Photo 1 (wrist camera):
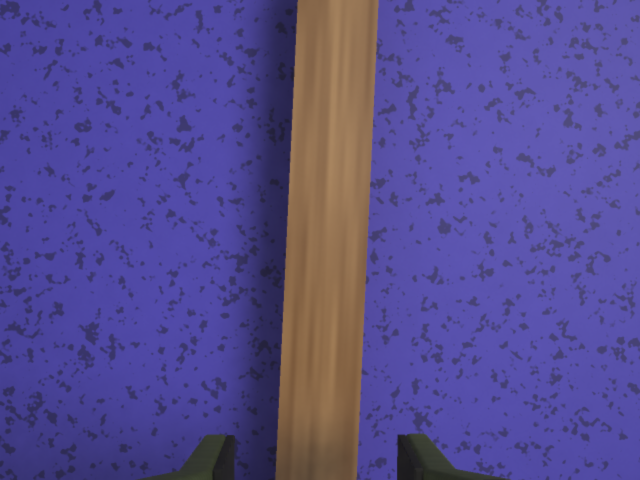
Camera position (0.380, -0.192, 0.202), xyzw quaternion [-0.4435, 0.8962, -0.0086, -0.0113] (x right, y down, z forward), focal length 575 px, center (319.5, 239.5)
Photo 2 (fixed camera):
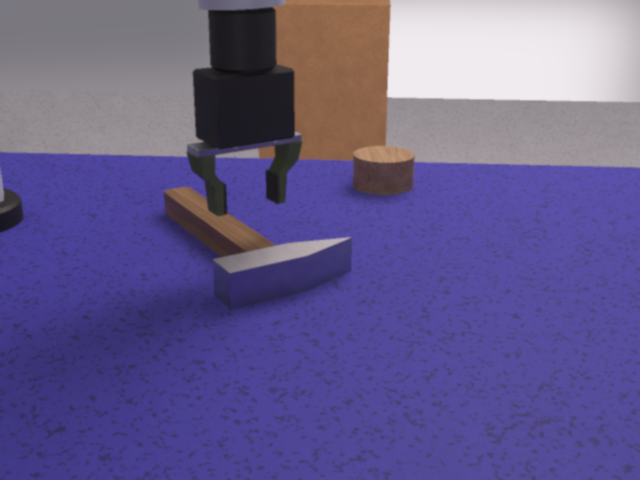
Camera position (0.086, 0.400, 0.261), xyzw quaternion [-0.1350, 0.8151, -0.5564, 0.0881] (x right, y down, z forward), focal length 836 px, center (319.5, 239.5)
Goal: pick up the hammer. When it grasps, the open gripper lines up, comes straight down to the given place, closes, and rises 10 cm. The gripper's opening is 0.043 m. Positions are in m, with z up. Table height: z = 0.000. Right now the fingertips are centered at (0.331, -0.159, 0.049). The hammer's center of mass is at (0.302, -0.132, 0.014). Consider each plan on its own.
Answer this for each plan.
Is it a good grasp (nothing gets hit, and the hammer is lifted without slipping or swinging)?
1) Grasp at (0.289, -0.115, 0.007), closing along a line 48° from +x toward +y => No
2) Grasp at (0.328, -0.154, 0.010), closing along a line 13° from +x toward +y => No
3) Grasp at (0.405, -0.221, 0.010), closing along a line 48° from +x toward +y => No
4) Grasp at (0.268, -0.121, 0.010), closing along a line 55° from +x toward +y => No
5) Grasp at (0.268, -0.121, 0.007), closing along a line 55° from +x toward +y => No
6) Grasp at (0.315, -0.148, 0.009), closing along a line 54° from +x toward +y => Yes
